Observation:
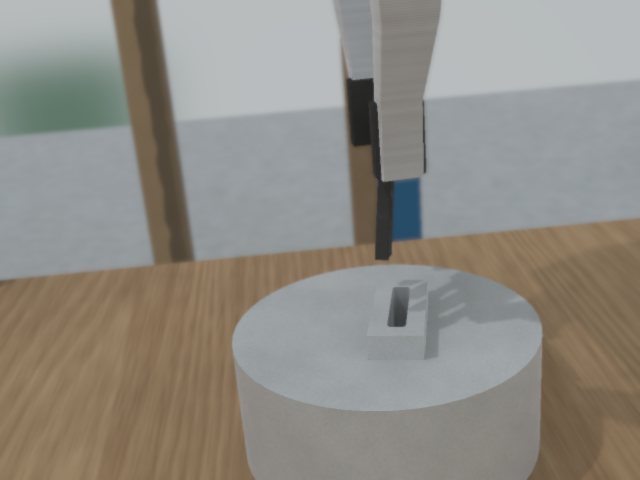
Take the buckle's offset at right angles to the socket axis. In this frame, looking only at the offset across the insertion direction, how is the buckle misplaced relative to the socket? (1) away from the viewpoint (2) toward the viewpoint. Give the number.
1

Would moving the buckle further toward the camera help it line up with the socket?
Yes

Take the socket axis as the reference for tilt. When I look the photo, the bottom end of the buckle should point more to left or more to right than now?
right

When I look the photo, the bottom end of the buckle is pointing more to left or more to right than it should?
left

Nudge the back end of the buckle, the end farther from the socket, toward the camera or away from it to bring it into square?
Toward the camera

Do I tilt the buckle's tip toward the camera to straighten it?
No.

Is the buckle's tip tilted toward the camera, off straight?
Yes.

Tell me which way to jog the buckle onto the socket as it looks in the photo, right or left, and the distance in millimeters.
Right, 3.9 millimeters

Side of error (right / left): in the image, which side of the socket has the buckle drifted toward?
Left
